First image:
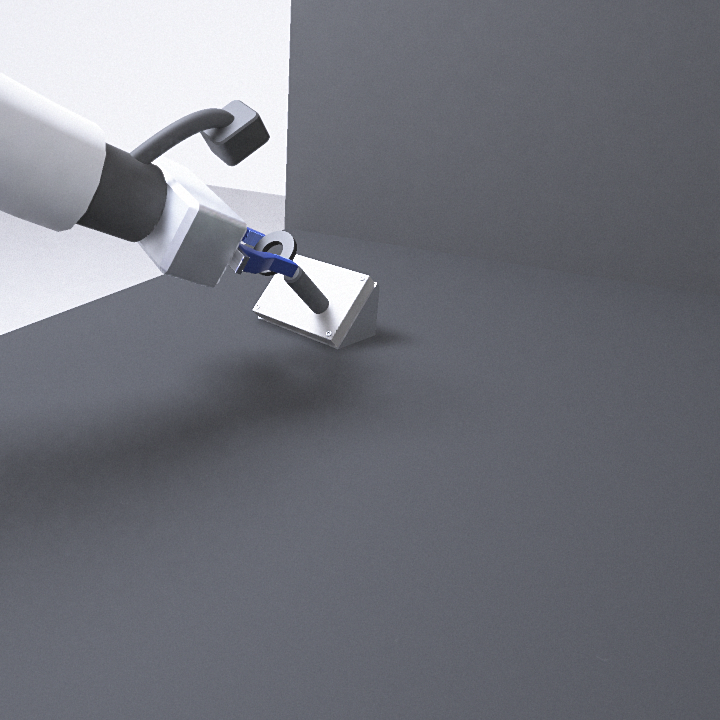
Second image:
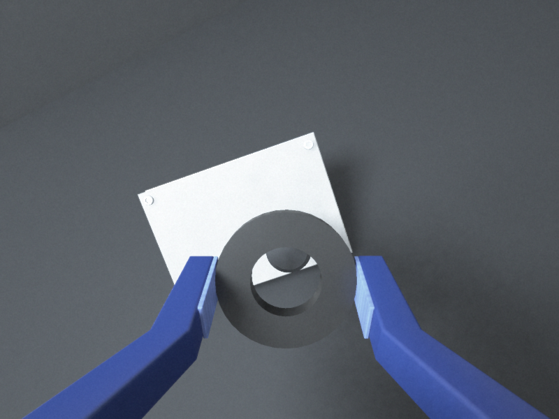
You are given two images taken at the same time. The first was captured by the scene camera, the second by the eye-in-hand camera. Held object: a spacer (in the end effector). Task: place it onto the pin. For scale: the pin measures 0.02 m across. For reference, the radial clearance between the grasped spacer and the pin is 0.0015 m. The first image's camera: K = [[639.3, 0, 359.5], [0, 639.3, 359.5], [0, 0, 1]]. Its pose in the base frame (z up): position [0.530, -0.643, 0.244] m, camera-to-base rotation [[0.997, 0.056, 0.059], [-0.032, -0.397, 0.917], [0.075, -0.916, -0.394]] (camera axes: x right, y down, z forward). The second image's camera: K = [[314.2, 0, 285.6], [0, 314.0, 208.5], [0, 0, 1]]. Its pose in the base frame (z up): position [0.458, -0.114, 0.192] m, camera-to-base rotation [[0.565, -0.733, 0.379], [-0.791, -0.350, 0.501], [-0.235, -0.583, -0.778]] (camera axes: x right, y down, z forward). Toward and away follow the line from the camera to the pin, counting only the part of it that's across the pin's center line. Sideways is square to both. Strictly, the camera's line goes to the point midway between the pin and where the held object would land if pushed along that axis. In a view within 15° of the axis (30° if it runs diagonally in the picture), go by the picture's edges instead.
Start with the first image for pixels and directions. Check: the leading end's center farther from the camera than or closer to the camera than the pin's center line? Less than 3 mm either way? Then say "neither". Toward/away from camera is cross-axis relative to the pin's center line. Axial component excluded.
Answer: neither
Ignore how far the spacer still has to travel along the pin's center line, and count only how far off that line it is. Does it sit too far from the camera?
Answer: Yes.
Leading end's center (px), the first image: (275,255)
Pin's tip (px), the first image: (291,273)
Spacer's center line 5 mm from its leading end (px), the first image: (272,251)
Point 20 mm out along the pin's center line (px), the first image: (281,261)
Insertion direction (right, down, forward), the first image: [0.40, 0.44, 0.80]
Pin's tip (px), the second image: (288,251)
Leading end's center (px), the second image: (286,275)
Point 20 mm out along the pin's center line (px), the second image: (289,266)
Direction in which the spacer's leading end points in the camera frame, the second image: [-0.01, -0.13, 0.99]
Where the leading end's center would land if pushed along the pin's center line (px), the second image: (286,252)
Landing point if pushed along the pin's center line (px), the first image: (290,272)
